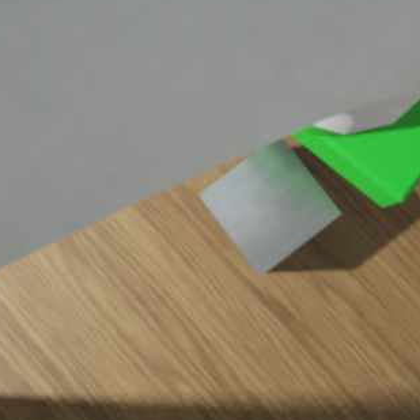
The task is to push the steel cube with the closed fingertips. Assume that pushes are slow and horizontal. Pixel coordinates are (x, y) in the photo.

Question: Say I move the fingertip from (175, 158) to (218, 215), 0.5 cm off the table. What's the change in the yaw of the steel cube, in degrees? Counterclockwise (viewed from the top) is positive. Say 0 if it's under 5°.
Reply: 28
